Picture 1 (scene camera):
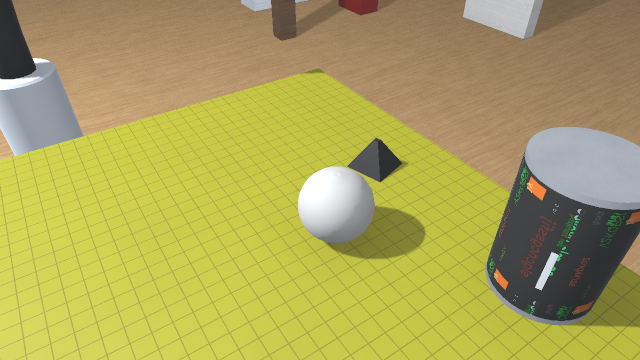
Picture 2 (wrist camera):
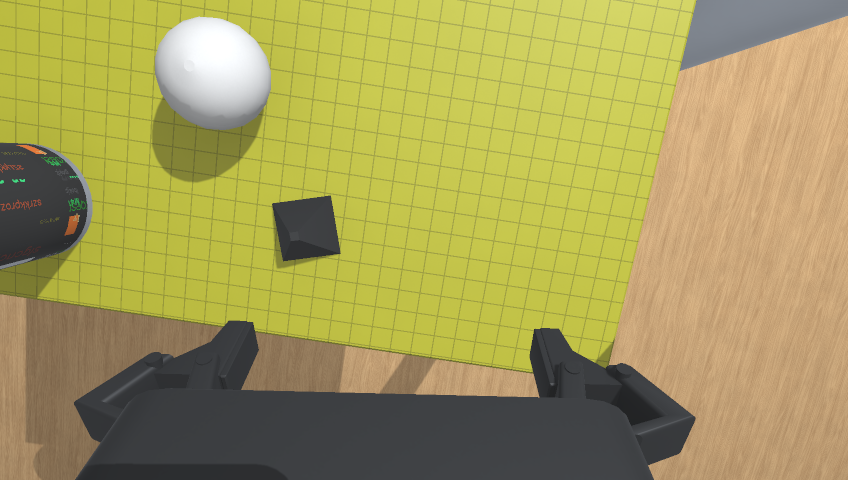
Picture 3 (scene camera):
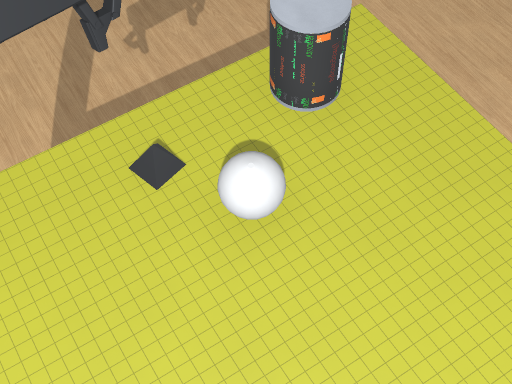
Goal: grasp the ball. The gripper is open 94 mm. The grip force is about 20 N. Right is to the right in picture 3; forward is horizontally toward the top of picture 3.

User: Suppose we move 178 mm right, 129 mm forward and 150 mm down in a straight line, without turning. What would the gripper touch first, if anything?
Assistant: The can
